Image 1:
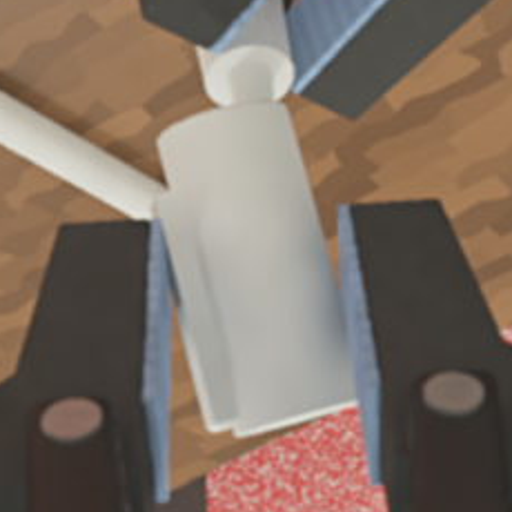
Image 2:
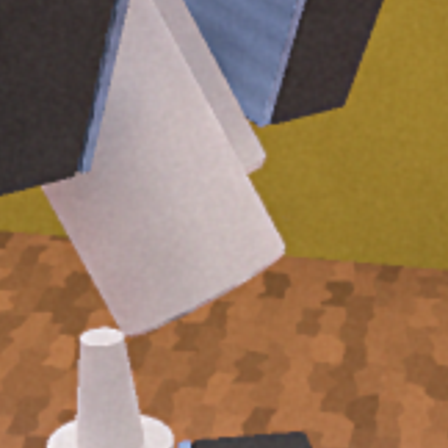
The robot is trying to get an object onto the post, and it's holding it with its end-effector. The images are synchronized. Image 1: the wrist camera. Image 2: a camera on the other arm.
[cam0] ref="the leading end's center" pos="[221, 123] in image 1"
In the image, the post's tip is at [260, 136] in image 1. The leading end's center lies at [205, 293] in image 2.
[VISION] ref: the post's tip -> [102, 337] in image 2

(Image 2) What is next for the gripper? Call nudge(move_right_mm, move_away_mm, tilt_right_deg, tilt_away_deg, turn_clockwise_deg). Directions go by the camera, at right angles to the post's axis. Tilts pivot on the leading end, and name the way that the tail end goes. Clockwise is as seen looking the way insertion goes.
nudge(-8.1, 2.2, 25, -17, 0)
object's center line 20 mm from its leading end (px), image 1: [273, 310]
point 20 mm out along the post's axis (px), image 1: [289, 282]
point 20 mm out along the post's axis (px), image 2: [82, 85]
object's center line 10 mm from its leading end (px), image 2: [141, 176]
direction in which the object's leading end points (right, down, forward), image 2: [0.48, 0.87, 0.12]
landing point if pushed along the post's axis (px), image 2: [207, 342]
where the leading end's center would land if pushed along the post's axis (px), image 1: [216, 96]
